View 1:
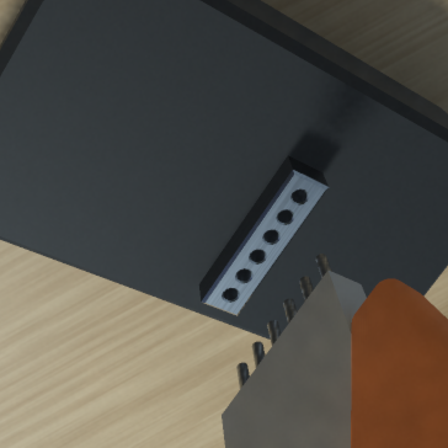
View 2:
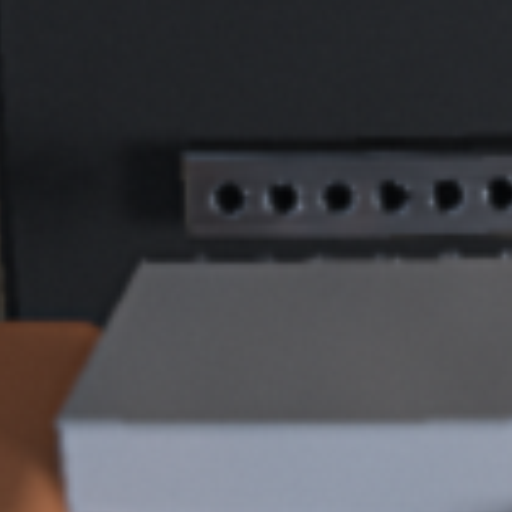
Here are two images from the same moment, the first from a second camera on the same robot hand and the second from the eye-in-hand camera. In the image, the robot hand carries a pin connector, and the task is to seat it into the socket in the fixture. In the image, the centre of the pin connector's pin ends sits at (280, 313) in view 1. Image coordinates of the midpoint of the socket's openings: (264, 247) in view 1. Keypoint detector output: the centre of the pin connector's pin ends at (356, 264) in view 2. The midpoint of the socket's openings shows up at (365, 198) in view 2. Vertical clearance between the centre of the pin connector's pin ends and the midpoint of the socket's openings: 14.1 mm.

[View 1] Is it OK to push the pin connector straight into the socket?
Yes. It's lined up and straight, so slide it straight in.
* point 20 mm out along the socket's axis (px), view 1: (289, 347)
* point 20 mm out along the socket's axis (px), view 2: (351, 297)
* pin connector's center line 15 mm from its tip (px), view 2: (344, 358)
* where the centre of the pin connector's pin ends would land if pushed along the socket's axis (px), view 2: (366, 198)
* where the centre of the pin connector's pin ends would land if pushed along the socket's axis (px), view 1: (264, 247)
